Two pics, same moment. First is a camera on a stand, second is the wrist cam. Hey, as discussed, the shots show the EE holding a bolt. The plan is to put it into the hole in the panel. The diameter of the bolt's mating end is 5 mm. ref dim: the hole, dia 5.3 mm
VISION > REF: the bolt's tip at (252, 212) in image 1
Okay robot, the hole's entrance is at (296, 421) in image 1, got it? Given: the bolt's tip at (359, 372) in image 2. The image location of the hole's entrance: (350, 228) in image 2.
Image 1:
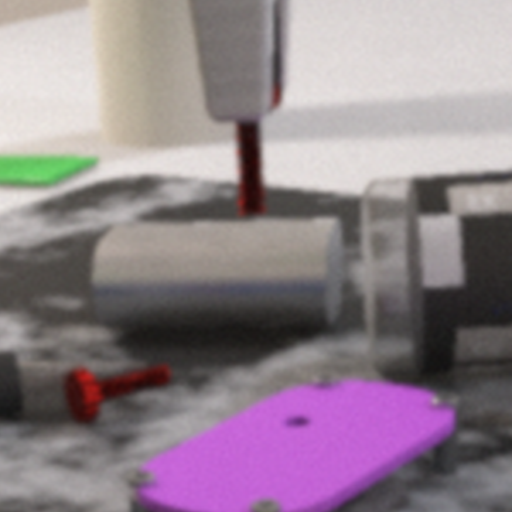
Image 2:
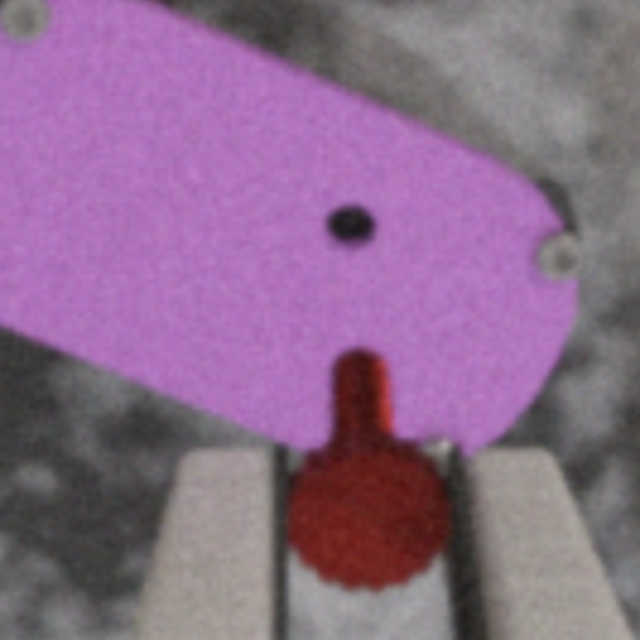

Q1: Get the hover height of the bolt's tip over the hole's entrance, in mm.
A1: 40 mm
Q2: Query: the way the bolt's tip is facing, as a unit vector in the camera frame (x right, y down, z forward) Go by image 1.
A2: [0.10, 0.94, 0.33]
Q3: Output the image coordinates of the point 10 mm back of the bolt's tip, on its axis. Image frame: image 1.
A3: (249, 157)
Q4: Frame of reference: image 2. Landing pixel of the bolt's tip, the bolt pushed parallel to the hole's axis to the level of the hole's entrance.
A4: (347, 172)
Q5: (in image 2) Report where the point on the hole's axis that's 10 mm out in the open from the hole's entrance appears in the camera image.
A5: (353, 272)
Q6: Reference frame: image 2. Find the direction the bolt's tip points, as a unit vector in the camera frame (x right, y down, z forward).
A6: [0.00, -0.48, 0.88]
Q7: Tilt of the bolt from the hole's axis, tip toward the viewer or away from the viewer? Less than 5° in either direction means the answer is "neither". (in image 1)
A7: neither
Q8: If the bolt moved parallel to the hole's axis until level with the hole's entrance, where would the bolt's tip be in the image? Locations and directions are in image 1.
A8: (264, 422)
